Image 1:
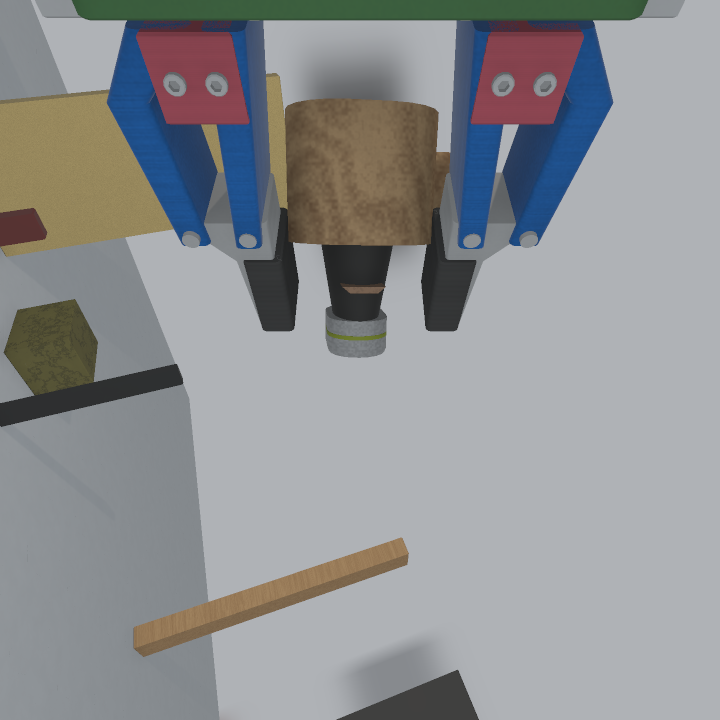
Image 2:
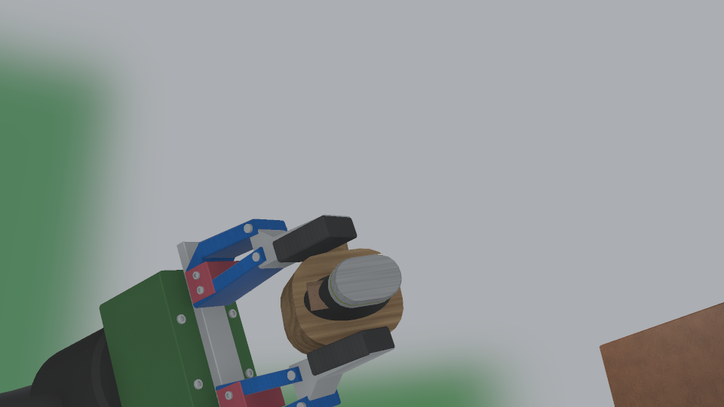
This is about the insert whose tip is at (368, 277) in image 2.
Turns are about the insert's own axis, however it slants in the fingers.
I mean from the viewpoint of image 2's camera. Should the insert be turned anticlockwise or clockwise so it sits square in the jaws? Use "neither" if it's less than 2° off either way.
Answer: Anticlockwise

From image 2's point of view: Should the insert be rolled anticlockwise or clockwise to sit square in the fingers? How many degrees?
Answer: Anticlockwise, 7°
